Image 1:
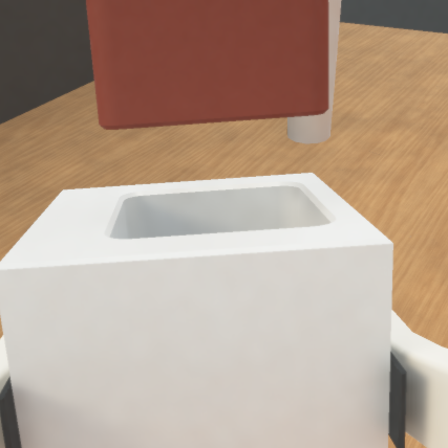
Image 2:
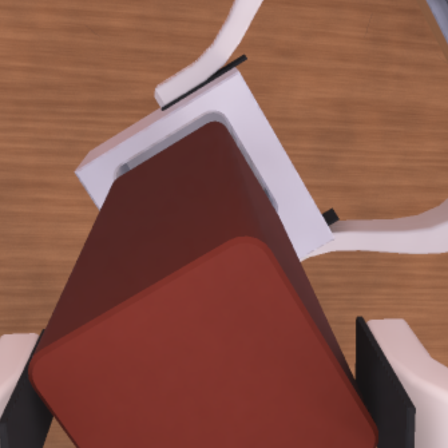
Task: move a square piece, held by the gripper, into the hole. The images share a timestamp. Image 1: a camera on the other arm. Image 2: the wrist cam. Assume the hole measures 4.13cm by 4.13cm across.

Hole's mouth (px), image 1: (214, 206)
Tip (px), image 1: (209, 113)
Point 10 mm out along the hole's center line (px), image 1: (212, 158)
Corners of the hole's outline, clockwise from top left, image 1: (124, 193), (296, 181), (336, 223), (106, 239)
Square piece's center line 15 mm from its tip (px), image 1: (205, 34)
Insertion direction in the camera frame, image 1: [0.07, 0.96, 0.29]
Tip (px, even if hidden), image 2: (196, 206)
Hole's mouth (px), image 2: (196, 193)
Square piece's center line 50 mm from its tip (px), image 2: (198, 249)
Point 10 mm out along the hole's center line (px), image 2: (196, 199)
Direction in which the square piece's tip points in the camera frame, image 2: [0.00, -0.28, 0.96]
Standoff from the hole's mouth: 19 mm
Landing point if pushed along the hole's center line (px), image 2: (196, 193)
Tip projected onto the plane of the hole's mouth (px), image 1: (214, 206)

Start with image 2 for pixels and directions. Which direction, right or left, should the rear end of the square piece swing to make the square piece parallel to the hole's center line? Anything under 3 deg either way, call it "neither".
neither

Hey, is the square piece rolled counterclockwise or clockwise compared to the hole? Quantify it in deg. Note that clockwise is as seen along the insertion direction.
0.0 deg

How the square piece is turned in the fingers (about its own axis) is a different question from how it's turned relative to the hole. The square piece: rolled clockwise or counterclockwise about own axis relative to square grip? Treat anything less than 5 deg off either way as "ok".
Counterclockwise

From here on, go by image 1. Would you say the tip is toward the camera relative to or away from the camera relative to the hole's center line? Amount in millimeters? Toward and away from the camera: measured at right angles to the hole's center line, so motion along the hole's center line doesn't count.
0 mm
